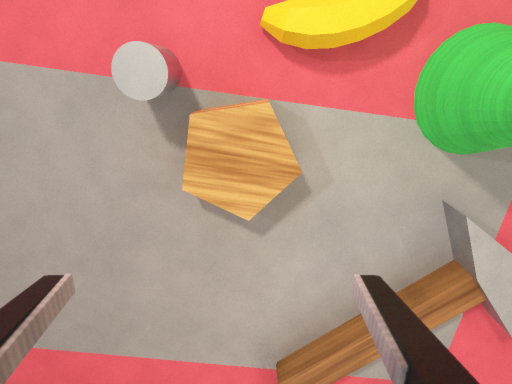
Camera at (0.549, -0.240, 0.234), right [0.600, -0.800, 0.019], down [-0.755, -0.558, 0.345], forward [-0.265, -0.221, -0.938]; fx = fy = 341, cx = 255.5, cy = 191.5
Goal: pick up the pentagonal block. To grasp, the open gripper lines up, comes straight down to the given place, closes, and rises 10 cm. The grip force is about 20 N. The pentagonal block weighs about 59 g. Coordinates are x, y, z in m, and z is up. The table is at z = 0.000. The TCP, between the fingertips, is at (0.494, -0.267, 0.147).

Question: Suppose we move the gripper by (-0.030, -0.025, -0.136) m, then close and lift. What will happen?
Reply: It slips out as the fingers close.

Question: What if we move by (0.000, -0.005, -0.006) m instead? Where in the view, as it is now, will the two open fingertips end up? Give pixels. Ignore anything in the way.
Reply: (97, 279) and (358, 279)

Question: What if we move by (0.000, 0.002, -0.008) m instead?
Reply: (80, 265) and (341, 265)
